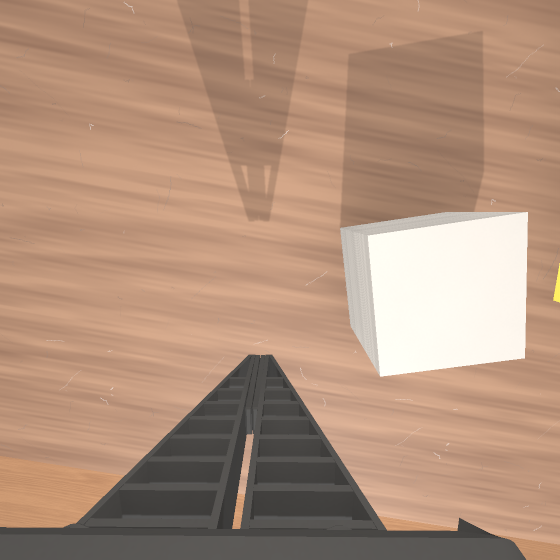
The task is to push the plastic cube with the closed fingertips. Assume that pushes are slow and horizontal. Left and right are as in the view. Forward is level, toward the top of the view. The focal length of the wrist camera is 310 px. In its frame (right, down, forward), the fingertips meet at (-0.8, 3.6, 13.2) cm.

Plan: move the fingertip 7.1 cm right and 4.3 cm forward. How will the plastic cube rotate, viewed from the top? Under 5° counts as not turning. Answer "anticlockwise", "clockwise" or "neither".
clockwise
